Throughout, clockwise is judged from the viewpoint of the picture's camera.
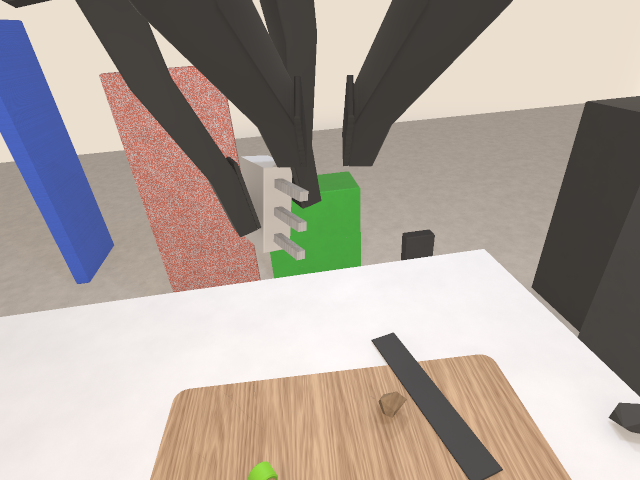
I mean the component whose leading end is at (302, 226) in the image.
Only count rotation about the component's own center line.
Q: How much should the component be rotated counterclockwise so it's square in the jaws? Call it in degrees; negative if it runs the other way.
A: 19
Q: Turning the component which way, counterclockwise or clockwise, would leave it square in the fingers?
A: Counterclockwise
